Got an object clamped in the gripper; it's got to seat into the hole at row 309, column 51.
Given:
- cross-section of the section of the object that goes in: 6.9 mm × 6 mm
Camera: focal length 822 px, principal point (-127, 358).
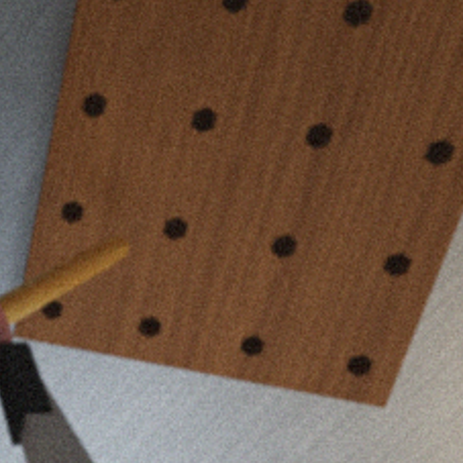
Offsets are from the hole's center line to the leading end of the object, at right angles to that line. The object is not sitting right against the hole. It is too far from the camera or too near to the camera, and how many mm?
Too near to the camera, by 23 mm.

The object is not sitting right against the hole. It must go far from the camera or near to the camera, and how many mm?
Far from the camera, by 23 mm.

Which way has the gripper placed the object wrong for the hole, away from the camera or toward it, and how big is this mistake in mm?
Toward the camera, 23 mm.

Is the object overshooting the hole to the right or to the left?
right

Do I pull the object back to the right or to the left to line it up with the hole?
left

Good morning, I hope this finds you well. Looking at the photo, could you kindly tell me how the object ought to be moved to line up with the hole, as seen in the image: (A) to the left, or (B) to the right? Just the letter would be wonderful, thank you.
A

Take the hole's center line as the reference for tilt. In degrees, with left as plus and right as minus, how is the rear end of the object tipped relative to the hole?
+23.5°

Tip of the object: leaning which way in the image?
Right

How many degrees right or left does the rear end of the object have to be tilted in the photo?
23.5° right.
